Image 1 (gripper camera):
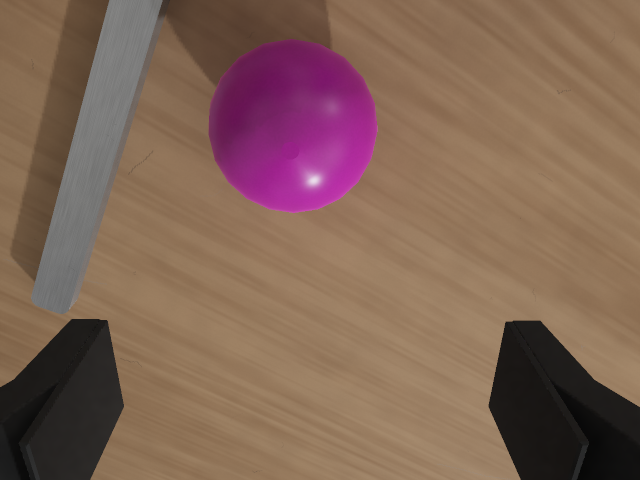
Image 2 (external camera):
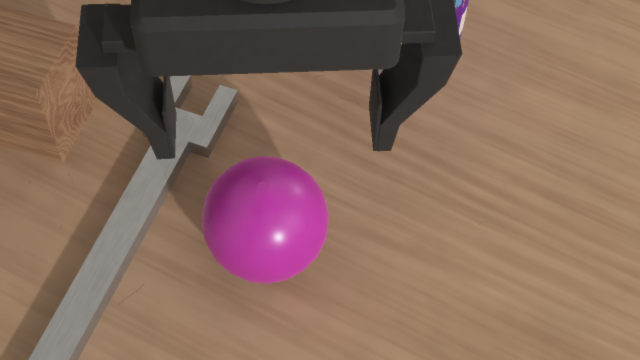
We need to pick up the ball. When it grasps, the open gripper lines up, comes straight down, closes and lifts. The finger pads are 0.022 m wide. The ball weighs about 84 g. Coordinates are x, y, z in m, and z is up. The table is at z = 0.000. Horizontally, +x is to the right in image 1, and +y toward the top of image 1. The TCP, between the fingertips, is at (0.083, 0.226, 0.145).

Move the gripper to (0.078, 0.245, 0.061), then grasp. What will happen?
It slips out of the fingers as they lift.

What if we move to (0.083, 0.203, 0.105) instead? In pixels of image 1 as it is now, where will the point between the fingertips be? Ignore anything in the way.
(309, 339)

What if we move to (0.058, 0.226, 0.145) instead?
(183, 366)

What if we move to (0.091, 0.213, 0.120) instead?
(339, 342)

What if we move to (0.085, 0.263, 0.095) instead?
(313, 131)

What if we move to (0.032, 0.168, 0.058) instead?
(185, 342)

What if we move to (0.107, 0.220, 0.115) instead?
(397, 307)

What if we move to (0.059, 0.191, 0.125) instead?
(218, 423)

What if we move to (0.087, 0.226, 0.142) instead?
(323, 354)
